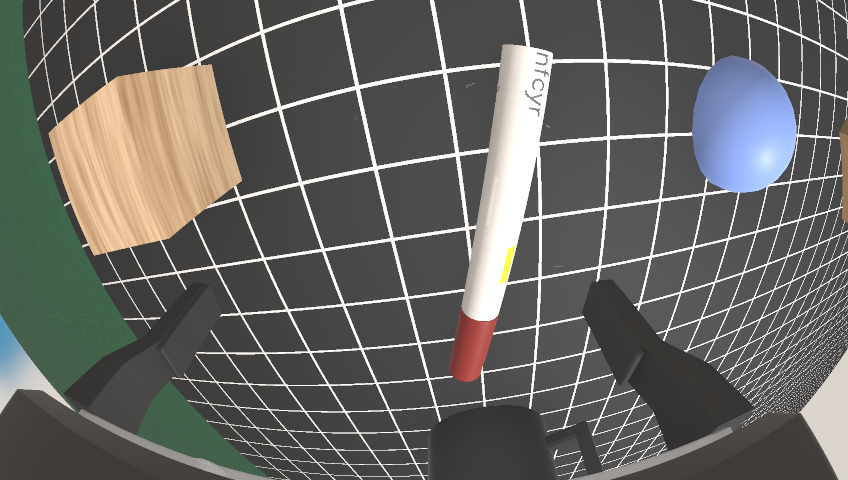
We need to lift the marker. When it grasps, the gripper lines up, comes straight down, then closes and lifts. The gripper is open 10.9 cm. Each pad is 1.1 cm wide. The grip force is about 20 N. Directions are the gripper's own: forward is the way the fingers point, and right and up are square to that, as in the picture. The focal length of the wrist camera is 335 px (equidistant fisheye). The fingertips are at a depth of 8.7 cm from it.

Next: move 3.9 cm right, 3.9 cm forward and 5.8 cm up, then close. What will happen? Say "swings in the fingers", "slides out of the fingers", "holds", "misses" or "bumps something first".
holds
